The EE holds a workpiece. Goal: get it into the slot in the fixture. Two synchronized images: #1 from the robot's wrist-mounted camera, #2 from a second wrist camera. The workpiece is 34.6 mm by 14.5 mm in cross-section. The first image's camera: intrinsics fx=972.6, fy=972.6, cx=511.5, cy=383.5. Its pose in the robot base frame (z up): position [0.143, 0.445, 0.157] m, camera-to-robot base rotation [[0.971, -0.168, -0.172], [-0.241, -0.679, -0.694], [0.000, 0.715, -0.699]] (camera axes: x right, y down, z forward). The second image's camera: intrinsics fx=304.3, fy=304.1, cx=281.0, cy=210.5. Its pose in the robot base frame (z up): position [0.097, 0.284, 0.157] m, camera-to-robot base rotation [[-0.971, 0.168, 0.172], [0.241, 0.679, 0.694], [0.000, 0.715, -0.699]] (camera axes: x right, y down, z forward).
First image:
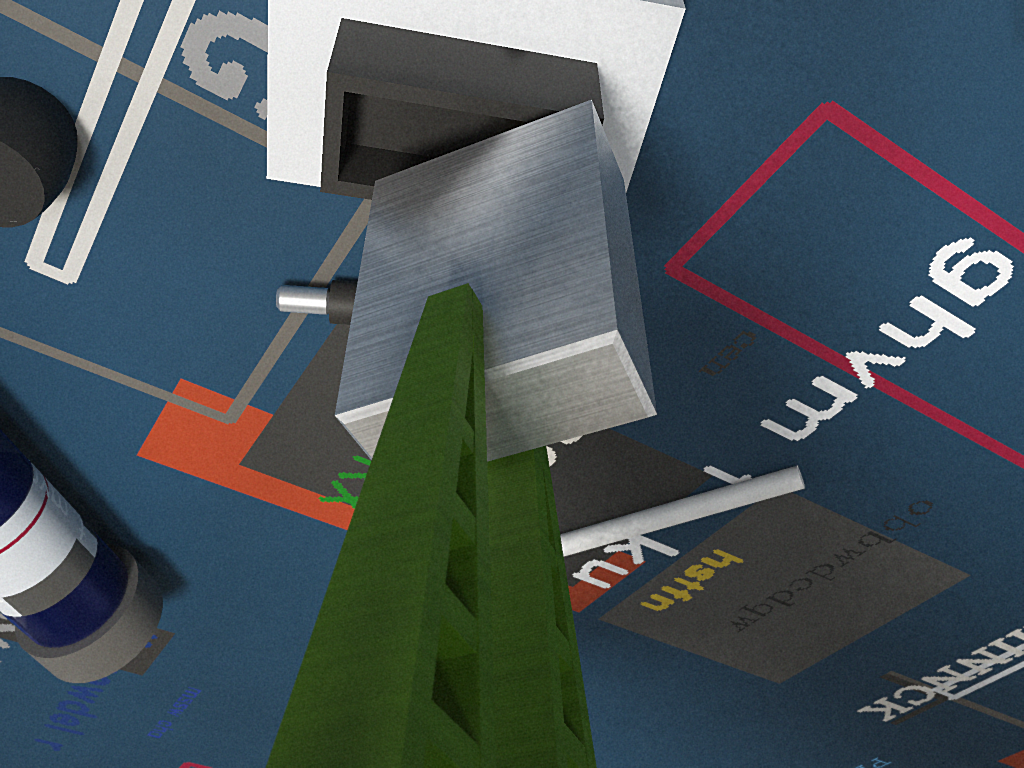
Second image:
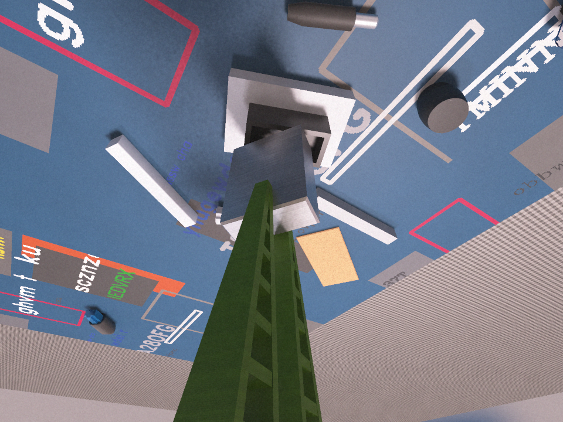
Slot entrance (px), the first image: [457, 156]
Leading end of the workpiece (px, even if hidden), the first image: [499, 176]
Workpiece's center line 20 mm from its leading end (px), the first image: [498, 259]
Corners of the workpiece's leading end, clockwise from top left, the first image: [383, 180], [587, 103], [615, 173], [421, 241]
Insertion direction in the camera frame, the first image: [0.00, -0.72, 0.70]
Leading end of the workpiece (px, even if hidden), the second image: [272, 148]
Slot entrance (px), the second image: [285, 145]
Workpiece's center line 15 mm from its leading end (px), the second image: [271, 167]
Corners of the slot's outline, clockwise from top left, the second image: [251, 125], [324, 137], [316, 163], [248, 152]
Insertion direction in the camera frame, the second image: [0.00, -0.72, 0.70]
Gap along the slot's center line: 3.9 mm
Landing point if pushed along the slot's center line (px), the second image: [272, 143]
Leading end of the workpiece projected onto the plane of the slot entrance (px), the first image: [499, 162]
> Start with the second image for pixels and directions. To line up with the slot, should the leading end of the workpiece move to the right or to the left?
Right
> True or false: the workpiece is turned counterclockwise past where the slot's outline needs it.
True
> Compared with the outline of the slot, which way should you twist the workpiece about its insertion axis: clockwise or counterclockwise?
Twist it clockwise.
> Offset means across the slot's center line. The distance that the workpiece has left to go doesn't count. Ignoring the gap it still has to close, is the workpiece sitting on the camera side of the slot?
Yes
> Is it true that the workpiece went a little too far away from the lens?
No
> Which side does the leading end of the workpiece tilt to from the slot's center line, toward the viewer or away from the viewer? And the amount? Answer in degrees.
0 degrees
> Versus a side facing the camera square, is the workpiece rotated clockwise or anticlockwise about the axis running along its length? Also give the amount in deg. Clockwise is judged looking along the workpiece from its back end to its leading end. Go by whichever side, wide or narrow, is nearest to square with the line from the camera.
26 degrees anticlockwise
